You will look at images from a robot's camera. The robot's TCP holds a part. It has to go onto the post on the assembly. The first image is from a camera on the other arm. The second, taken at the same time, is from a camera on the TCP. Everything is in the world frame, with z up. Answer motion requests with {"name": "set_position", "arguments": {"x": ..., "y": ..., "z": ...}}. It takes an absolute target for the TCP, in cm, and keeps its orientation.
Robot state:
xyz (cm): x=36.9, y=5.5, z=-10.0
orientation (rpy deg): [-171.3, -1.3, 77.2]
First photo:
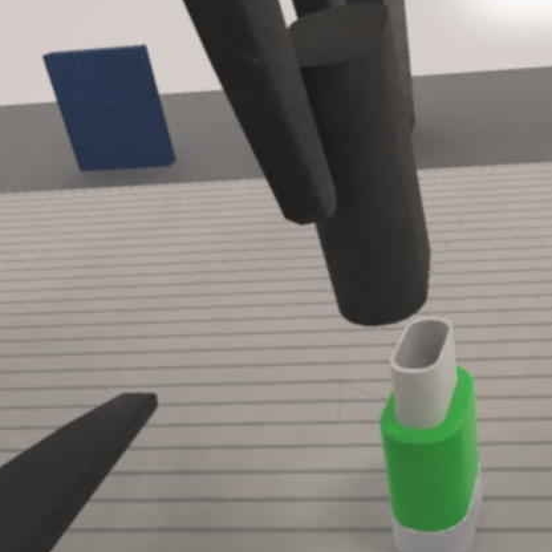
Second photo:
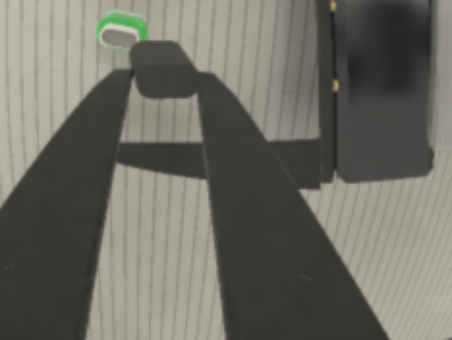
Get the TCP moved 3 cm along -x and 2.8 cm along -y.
{"name": "set_position", "arguments": {"x": 33.9, "y": 2.7, "z": -10.0}}
